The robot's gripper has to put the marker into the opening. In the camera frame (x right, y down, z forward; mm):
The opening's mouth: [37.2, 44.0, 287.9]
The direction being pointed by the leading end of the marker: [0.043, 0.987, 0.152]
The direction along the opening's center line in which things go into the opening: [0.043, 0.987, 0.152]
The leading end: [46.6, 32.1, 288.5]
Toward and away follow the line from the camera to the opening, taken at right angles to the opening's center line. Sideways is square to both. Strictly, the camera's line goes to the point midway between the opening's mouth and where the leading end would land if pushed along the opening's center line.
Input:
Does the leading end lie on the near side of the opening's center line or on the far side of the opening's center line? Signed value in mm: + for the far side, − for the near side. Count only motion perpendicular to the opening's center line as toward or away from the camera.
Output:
3.8
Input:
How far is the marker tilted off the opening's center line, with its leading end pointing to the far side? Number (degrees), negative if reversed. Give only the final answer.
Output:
0
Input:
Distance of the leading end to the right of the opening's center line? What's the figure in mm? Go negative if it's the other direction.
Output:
9.5
